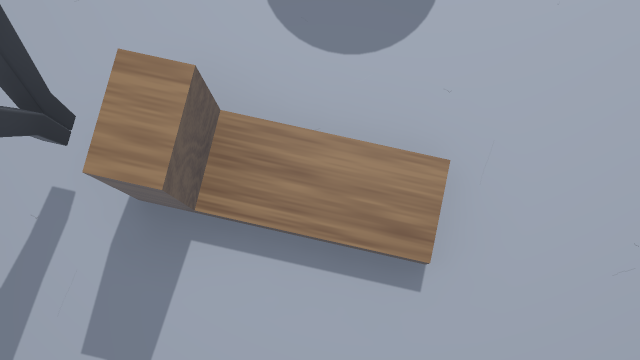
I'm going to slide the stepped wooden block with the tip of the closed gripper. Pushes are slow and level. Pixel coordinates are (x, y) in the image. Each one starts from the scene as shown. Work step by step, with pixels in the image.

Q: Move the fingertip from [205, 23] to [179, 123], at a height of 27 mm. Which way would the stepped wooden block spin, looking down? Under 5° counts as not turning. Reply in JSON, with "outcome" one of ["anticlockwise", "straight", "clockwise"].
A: Center of mass: [231, 160]
Looking along the push, its line passes 26 mm right of the center of mass.
Pushing on the right turns it counterclockwise.
Answer: {"outcome": "anticlockwise"}

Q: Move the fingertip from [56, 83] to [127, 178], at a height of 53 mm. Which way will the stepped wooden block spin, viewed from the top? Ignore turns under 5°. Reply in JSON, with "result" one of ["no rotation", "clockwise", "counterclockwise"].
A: Center of mass: [231, 160]
Looking along the push, its line passes 37 mm right of the center of mass.
Pushing on the right turns it counterclockwise.
Answer: {"result": "counterclockwise"}

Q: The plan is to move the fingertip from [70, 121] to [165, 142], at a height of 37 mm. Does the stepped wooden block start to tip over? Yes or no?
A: Center of mass: [231, 160]
The push is 37 mm up, and the edge of the base is 94 mm past the center of mass.
Tipping takes table friction over about 2.5, and most tables have less.
Answer: No
